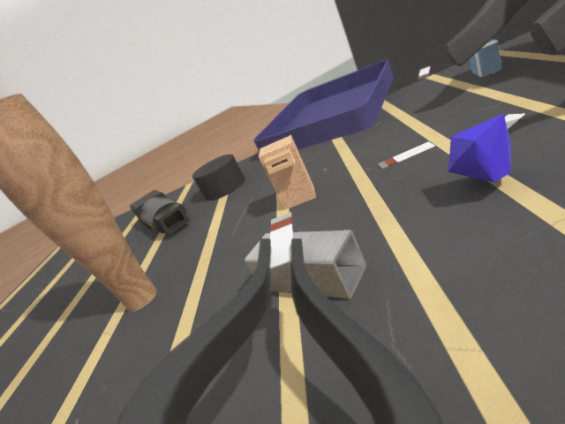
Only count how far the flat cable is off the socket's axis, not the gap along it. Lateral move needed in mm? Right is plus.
-1.3 mm
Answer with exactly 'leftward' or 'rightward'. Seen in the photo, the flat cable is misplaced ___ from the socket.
rightward
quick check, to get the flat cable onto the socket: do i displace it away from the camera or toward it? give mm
away from the camera, 1.2 mm
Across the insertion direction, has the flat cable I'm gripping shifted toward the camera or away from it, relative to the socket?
It has shifted toward the camera.
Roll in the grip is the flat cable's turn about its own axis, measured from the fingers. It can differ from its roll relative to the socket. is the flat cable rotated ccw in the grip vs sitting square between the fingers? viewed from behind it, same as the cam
yes
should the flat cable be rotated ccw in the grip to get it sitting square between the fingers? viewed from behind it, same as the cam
no
